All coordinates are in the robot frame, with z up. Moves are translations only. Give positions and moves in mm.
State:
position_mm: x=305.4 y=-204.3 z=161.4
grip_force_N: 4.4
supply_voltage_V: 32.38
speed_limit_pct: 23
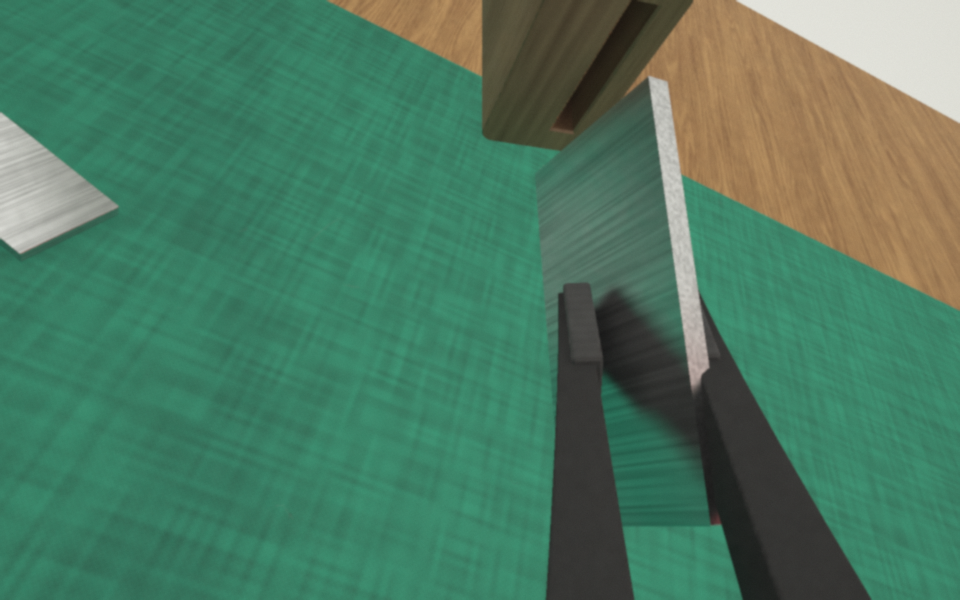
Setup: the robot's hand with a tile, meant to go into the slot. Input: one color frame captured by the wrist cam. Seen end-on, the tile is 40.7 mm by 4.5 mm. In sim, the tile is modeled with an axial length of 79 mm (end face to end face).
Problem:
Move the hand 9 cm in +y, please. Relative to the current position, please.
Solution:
x=0.0 y=90.0 z=0.0
